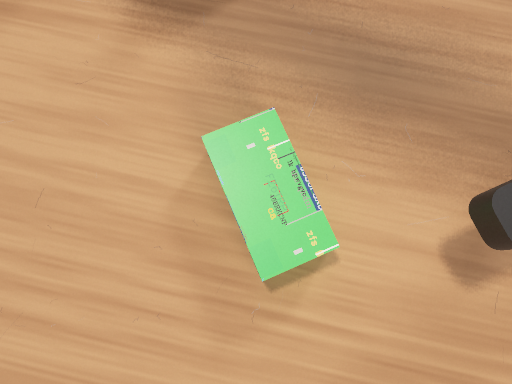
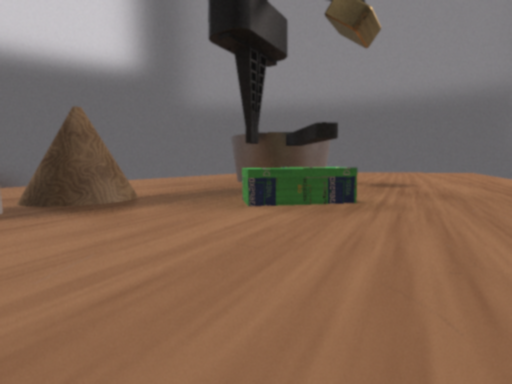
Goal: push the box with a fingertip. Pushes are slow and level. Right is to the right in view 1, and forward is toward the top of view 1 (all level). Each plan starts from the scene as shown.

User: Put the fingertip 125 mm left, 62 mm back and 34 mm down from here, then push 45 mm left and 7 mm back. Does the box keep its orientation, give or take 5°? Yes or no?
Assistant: No

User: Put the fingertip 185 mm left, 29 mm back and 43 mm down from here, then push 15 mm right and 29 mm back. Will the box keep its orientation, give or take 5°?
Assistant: Yes.

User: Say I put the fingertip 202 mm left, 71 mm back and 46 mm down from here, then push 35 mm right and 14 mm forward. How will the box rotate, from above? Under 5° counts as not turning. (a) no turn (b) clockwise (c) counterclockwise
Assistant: b

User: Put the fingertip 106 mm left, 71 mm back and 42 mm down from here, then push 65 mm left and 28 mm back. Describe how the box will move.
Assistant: It slides, and turns clockwise by about 60° (seen from above).

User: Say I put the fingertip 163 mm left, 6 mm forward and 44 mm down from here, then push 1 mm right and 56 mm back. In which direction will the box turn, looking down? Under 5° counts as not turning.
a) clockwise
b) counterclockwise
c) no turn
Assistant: c

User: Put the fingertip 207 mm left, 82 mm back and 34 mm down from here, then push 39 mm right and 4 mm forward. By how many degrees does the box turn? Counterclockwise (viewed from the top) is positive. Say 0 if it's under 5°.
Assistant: 0

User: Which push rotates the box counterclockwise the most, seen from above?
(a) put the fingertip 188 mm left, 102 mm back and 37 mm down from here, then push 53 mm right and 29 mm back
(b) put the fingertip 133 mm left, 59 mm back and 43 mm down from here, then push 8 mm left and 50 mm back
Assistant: (a)
